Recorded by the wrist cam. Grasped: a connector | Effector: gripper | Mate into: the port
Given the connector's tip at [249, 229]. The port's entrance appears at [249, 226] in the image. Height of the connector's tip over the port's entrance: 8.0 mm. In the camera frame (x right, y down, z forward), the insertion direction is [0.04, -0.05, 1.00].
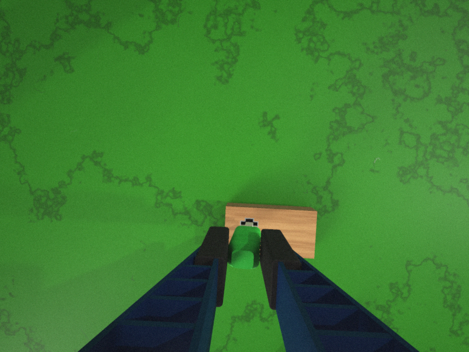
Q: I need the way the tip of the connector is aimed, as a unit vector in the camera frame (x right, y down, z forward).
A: [0.12, -0.07, 0.99]
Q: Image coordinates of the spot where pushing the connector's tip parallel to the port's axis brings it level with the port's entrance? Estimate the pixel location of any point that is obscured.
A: [249, 226]
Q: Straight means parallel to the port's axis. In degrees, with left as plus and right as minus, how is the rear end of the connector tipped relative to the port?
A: +4°
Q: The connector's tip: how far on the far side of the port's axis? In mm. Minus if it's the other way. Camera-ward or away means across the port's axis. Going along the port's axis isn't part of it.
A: 0.1
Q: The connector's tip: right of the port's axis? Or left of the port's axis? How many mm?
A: 0.0 mm
